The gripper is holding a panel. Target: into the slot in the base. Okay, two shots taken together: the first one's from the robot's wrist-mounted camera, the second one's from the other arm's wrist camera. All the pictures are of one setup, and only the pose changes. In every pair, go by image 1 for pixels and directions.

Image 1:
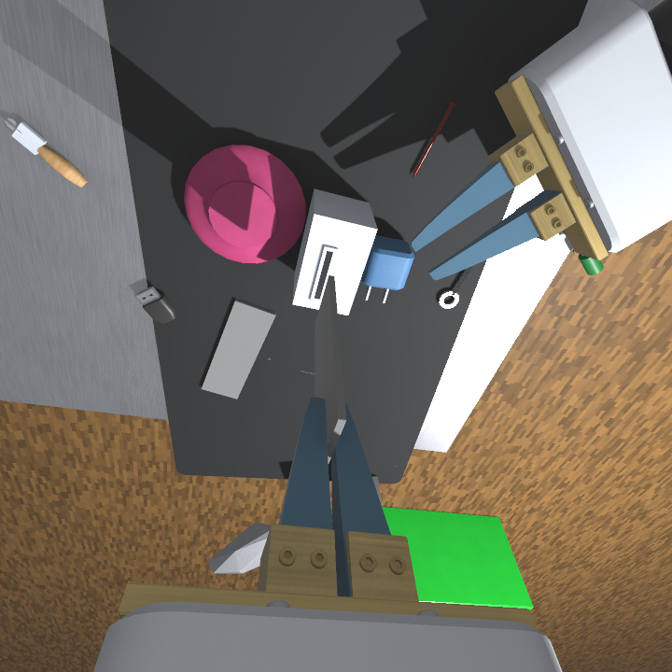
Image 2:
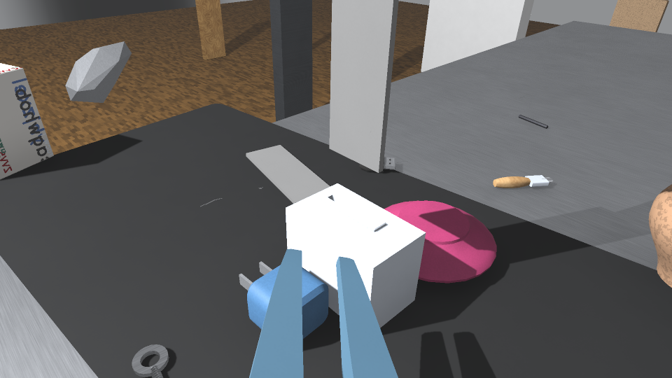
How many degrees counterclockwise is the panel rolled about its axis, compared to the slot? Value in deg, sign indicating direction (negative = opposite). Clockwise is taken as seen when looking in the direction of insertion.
0
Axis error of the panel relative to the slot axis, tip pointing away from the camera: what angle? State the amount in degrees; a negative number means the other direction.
0
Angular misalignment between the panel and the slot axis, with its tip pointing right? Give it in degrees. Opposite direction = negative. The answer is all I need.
0
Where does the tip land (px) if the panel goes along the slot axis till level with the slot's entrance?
(323, 276)

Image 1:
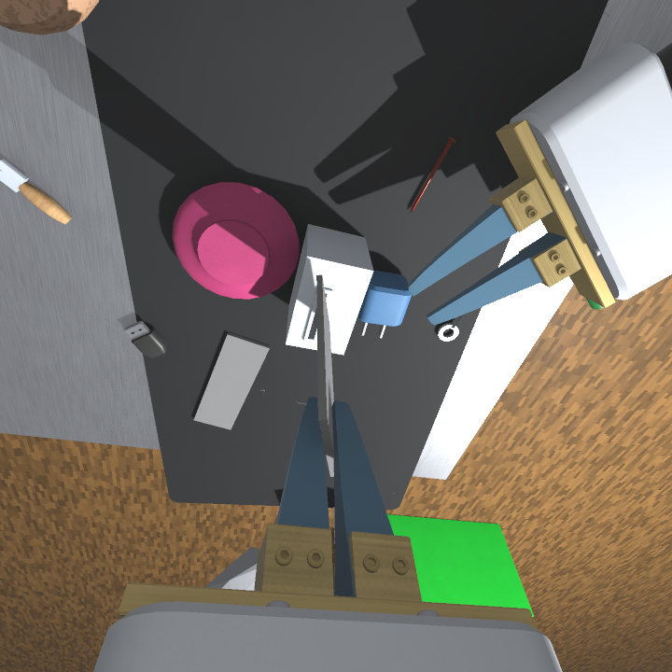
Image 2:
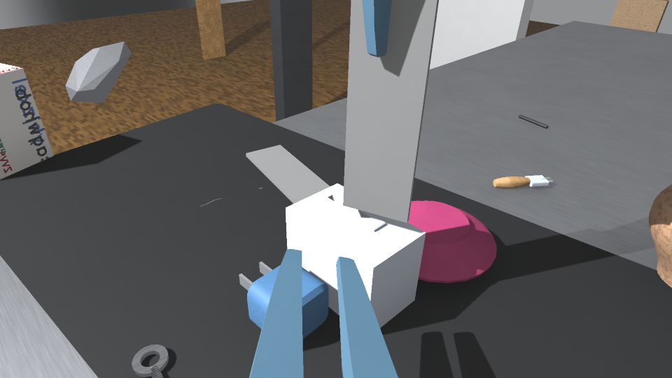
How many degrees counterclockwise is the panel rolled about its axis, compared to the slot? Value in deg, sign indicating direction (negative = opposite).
21
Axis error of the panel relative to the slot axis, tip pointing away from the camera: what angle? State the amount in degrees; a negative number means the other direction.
0
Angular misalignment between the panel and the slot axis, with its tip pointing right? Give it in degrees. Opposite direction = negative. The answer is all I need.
0
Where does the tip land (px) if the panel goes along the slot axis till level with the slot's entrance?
(323, 295)
